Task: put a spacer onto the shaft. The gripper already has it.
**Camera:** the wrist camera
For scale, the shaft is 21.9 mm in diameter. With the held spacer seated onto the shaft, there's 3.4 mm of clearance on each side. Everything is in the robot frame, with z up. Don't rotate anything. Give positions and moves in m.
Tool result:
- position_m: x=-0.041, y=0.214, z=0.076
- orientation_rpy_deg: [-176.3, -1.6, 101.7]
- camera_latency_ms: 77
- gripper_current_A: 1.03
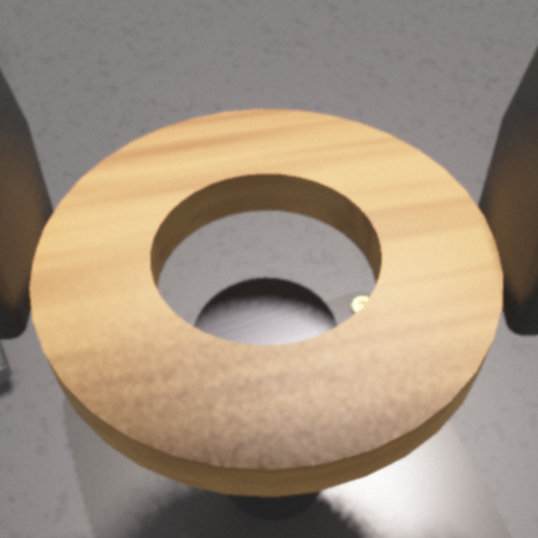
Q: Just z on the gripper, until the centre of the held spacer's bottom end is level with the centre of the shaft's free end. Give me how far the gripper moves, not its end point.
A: x=0.000, y=0.000, z=-0.014

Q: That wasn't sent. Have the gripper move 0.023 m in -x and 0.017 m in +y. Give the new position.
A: x=-0.064, y=0.231, z=0.076

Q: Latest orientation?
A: [-176.3, -1.6, 101.7]
